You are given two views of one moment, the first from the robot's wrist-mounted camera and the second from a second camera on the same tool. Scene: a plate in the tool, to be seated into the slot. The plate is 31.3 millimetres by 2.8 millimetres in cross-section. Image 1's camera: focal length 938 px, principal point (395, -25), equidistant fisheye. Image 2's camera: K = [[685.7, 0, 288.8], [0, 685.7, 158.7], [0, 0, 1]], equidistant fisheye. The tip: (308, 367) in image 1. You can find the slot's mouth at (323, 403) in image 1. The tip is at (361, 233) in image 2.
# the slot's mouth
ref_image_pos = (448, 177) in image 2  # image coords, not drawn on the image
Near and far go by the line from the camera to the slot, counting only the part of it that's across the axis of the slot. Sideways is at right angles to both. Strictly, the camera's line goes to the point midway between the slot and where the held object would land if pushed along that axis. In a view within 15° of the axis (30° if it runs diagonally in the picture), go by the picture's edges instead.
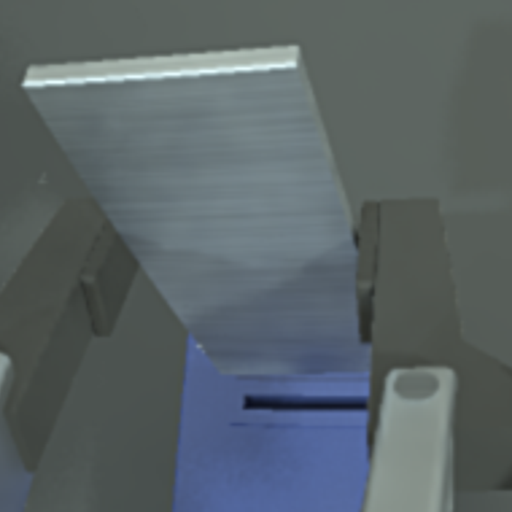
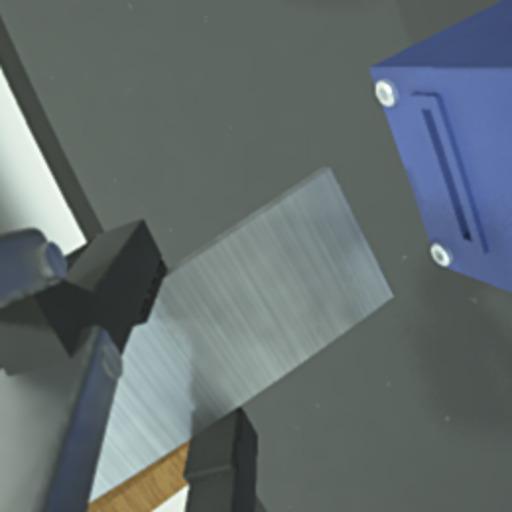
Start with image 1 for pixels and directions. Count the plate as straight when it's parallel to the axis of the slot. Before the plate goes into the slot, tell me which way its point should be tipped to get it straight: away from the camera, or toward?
Away
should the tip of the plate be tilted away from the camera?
yes
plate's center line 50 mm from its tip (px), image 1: (229, 219)
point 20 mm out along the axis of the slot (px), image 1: (311, 372)
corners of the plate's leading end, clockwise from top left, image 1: (223, 361), (398, 356), (398, 371), (221, 375)
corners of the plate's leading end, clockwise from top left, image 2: (324, 165), (331, 168), (394, 295), (387, 291)
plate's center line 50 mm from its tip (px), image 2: (146, 379)
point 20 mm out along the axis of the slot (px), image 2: (375, 224)
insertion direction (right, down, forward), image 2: [0.82, -0.45, 0.35]
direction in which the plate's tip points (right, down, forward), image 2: [0.81, -0.52, 0.25]
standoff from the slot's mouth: 24 mm
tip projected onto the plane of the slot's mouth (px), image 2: (448, 177)
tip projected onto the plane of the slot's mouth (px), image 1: (323, 404)
